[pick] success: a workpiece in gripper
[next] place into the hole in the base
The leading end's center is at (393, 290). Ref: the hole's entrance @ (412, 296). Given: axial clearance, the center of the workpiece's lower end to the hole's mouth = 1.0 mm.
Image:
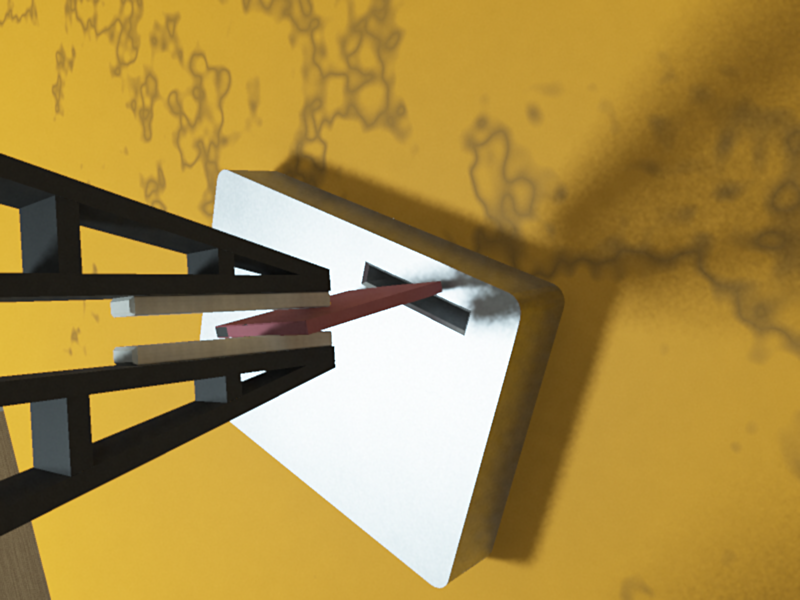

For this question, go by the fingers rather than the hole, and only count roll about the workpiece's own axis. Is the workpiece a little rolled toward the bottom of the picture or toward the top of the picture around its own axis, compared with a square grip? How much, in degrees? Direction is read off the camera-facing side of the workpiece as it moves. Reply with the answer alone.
down, 0.1°

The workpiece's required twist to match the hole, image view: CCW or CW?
CW

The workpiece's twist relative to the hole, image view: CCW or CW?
CCW

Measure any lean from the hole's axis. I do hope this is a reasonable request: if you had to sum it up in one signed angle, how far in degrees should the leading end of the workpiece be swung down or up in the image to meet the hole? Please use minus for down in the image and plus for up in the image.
-4.8°

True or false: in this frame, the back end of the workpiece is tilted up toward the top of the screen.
False

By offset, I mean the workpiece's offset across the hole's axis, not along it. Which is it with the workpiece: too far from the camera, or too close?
Too far from the camera, 3.5 mm.

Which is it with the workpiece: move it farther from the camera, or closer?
Move it closer to the camera, 3.5 mm.

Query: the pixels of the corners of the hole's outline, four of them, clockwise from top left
(366, 264), (467, 312), (462, 331), (363, 282)

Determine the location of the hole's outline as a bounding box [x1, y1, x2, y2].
[363, 264, 467, 331]

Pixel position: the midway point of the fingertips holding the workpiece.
(321, 319)

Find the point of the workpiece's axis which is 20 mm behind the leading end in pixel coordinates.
(314, 313)

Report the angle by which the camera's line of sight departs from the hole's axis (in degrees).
41.6°

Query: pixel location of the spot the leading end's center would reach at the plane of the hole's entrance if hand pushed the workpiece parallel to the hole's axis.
(397, 290)

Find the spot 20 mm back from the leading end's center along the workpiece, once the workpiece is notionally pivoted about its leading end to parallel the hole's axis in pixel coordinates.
(313, 303)
